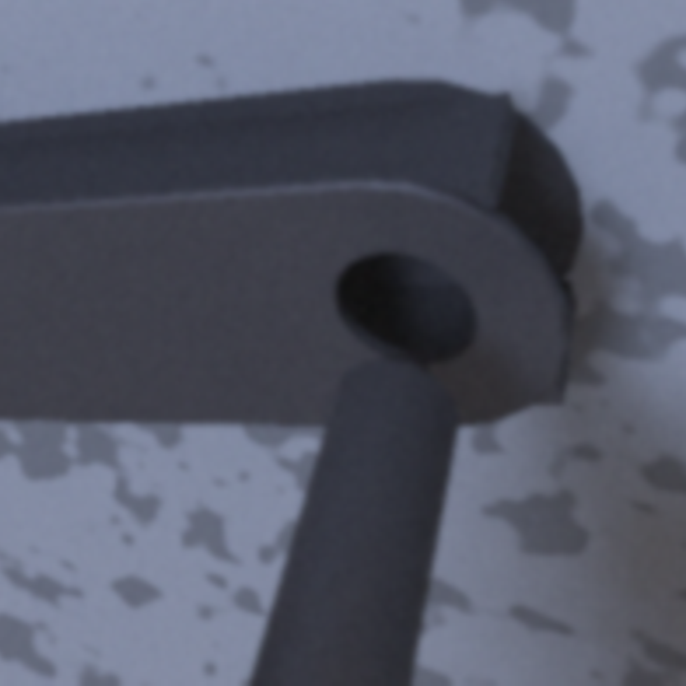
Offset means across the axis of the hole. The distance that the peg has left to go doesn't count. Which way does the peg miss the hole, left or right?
right
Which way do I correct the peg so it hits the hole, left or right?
left
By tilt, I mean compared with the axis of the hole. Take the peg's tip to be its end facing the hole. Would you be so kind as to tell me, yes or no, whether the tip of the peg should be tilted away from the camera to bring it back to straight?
No
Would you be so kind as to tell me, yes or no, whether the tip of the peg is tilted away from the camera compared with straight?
Yes
